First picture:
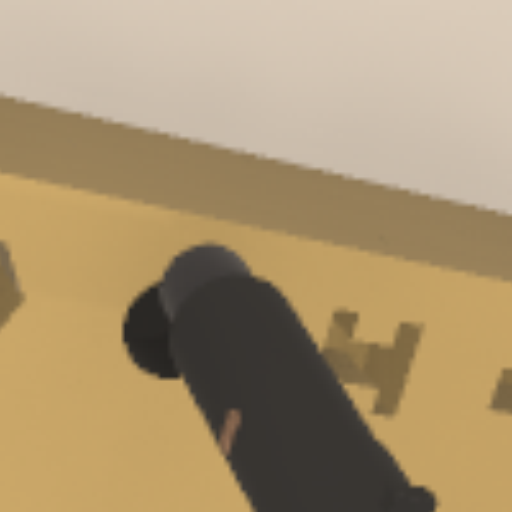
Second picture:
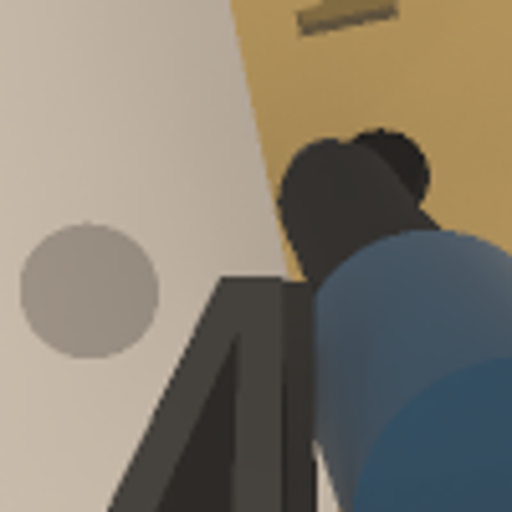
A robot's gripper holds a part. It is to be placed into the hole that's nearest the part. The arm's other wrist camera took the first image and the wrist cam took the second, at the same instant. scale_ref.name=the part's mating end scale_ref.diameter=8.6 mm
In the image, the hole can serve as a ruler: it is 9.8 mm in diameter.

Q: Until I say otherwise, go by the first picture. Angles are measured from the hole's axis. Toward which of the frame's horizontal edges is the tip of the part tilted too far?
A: Toward the top edge
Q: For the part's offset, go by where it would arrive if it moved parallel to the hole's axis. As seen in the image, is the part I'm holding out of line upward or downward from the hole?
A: upward
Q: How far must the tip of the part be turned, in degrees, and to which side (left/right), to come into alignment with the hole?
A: 3 degrees, left
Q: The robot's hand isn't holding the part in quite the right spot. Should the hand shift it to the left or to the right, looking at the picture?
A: It should shift it to the left.
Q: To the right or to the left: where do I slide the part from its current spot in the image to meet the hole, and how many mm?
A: To the left, 2.8 mm
